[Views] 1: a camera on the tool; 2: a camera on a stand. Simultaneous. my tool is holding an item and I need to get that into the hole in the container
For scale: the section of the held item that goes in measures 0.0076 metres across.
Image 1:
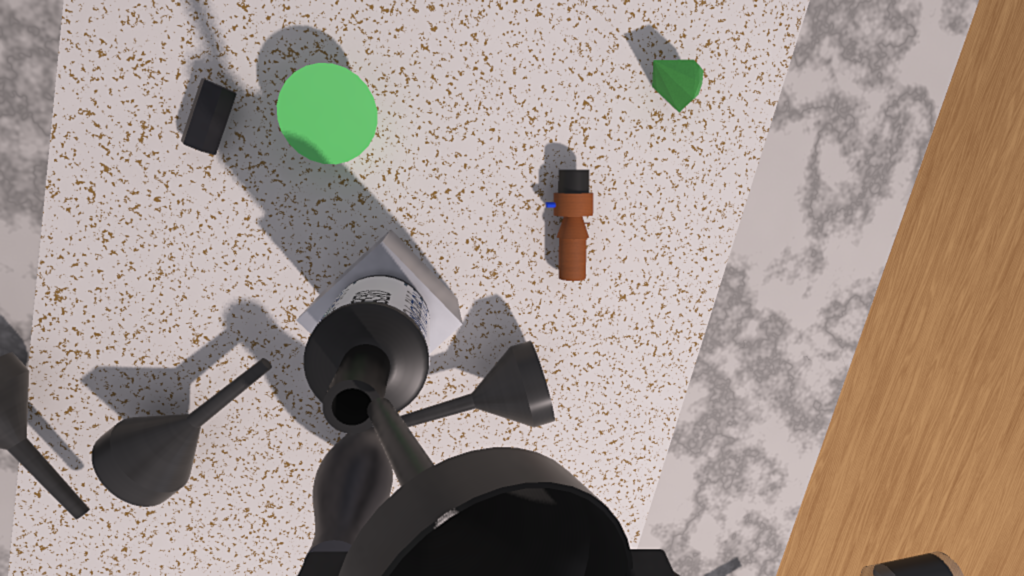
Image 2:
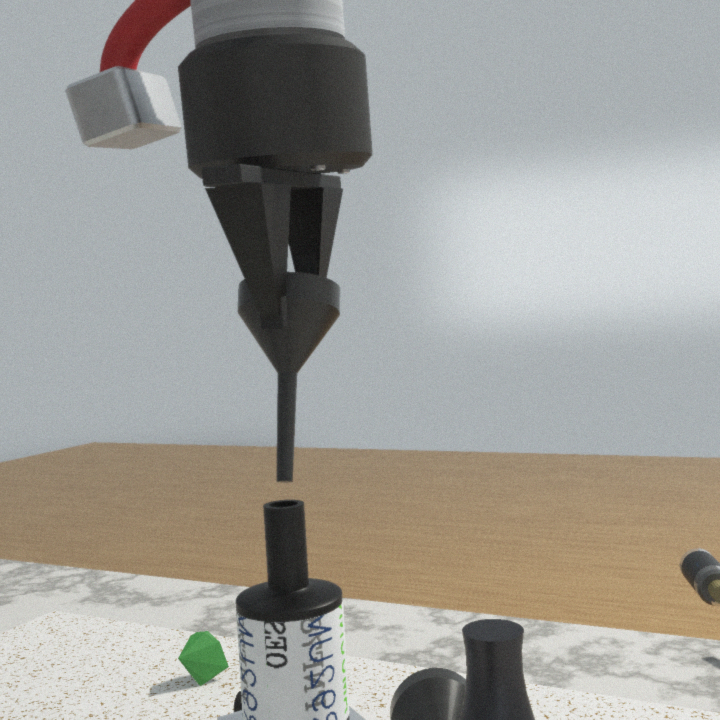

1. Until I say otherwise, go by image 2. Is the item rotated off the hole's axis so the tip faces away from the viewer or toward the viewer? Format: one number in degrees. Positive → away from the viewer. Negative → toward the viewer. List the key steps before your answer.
If it were straight, the item would be seen about 79° from end-on
It's seen about 96° from end-on
Its back end leans 96 - 79 = 17° away from the viewer, so its tip points toward the viewer
=> -17
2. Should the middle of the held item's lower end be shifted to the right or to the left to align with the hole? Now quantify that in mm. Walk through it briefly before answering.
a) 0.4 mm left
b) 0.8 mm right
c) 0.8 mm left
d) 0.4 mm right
Tip at (284, 481), hole at (283, 504)
Gap along the axis ≈ 6.5 mm
Pushed straight in, it lands at (285, 499)
Its miss has a component of 2.2 px to the right
Scale that way ≈ 2.75 px/mm
Offset = 2.2 / 2.75 = 0.8 mm
=> c
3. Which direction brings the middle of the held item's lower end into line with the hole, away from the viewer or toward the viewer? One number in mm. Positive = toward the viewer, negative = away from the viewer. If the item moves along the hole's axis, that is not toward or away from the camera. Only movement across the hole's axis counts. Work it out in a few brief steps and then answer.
Image 2: tip at (284, 481), hole at (283, 504)
Image 1: tip at (379, 409), hole at (352, 407)
Let g be the gap along the axis, d the offset away from image 2's camera, and s the offset to the right in image 2
s ≈ 0.8 mm
In image 2 it looks 8.0 mm out along the axis: 0.98 g + 0.21 d = 8.0
In image 1 it looks 6.4 mm across the axis (right is positive): 0.77 d + 0.64 s = 6.4
Solving: g = 6.5 mm, d = 7.6 mm
=> 7.6
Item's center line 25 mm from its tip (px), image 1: (405, 454)
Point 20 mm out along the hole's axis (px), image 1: (339, 444)
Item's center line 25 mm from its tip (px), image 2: (286, 415)
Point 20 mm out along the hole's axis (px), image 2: (280, 449)
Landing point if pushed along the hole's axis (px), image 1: (382, 398)
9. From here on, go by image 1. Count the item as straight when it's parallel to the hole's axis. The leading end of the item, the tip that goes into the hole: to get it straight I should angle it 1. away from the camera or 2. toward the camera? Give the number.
2
